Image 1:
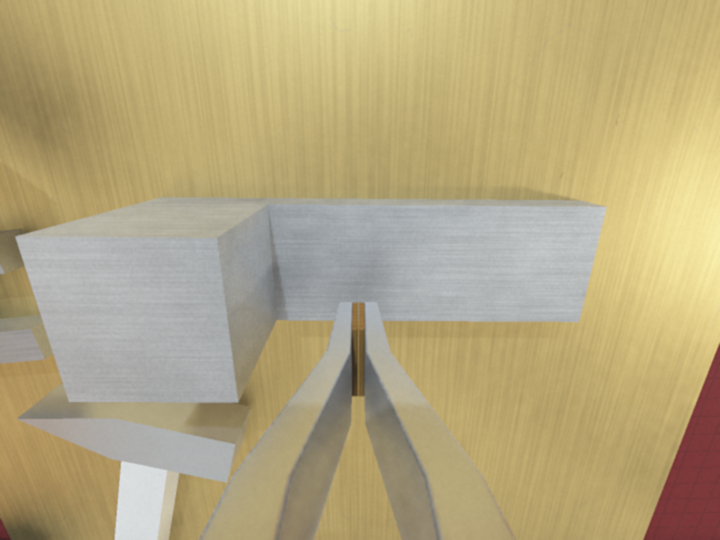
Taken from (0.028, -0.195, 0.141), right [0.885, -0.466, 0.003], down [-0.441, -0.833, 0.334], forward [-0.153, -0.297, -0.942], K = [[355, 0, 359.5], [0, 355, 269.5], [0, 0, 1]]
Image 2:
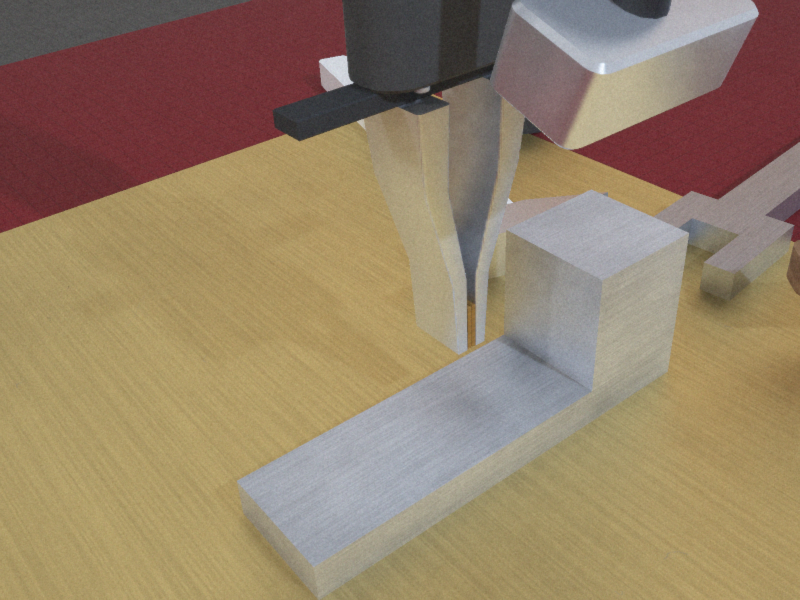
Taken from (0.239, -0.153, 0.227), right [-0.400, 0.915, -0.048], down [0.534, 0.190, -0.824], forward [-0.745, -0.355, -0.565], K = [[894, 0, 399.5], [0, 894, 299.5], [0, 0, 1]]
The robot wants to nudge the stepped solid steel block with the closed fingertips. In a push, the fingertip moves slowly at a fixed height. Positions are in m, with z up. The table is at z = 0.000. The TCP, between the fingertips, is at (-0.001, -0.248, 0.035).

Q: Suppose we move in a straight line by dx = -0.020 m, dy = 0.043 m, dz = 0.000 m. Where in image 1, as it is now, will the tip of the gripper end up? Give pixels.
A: (235, 251)

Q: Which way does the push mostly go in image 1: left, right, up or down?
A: left

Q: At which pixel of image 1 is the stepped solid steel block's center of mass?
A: (295, 271)

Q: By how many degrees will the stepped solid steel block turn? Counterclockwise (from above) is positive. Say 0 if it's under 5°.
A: 0
